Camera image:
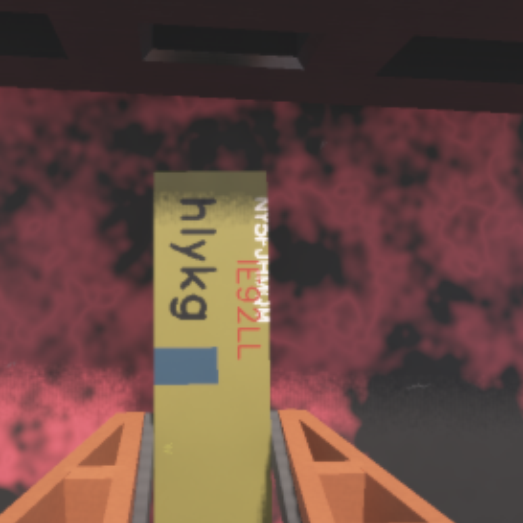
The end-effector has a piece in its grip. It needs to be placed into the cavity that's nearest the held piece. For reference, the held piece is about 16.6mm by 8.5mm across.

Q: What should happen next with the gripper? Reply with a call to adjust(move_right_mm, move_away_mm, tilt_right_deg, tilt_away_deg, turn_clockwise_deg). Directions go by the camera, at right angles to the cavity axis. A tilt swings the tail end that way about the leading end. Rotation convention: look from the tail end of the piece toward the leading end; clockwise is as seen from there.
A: adjust(2.0, -4.6, -3, -1, 2)
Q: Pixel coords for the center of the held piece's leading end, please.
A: (209, 174)
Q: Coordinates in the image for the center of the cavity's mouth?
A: (227, 48)
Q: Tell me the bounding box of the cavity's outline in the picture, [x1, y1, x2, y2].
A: [149, 27, 313, 66]
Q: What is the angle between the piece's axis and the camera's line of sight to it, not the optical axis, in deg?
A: 83°
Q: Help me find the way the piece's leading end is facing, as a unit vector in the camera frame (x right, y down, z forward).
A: [-0.01, -0.99, 0.10]
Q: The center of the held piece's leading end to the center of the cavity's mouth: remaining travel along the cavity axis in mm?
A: 19 mm
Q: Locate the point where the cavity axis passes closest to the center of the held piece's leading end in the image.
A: (223, 171)
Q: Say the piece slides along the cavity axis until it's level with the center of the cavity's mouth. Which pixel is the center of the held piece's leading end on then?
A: (214, 56)
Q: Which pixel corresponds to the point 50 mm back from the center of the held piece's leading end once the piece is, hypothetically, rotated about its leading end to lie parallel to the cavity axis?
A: (196, 517)
